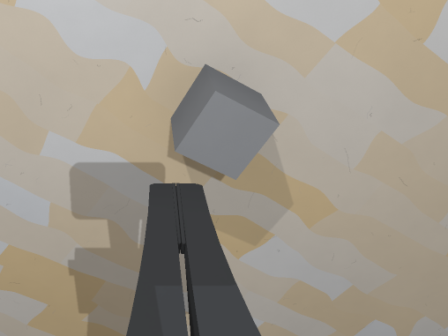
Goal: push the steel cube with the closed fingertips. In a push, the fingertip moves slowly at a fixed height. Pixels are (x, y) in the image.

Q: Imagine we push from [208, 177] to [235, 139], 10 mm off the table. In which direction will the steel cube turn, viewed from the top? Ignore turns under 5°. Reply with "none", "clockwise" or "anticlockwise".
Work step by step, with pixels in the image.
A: In the image, it goes mostly up.
The center of mass is at [220, 121]. Projected to the push's height, it's at [217, 112].
The push's line passes right of the center of mass.
Pushing up, right of the center of mass, turns it counterclockwise.
Answer: anticlockwise
